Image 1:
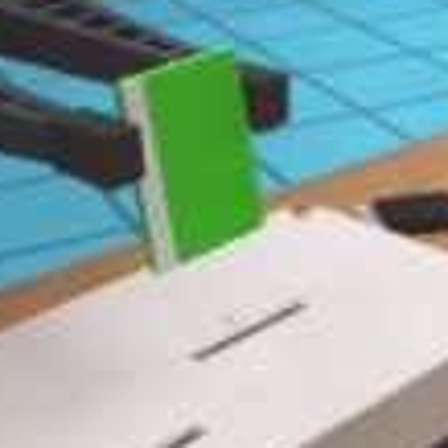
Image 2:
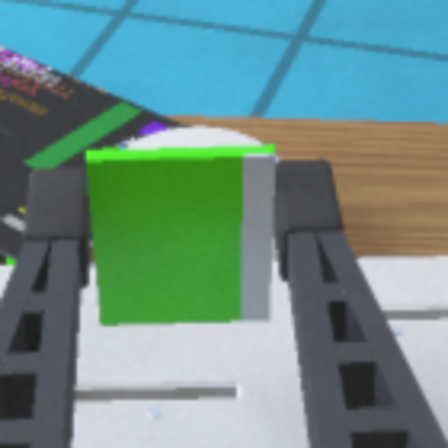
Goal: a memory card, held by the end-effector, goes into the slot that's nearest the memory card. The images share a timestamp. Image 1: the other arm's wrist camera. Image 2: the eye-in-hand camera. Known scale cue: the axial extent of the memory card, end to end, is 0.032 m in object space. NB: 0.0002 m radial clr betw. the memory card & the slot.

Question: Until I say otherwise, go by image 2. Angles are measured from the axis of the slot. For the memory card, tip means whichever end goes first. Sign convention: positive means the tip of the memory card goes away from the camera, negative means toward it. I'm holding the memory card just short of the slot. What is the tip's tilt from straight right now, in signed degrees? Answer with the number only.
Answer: 8.5
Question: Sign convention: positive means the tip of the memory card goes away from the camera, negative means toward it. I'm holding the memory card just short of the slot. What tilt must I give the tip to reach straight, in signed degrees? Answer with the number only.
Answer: -8.5
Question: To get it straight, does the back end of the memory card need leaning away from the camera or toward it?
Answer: Away from the camera
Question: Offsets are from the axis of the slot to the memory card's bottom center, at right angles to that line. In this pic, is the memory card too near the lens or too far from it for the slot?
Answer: Too near
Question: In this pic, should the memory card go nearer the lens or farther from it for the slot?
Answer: Farther
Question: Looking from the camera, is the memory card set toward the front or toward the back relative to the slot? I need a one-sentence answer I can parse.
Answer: It is set toward the front.
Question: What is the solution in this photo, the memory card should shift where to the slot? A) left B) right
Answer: A
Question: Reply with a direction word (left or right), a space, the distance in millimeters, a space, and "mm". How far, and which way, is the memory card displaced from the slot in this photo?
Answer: right 4.8 mm
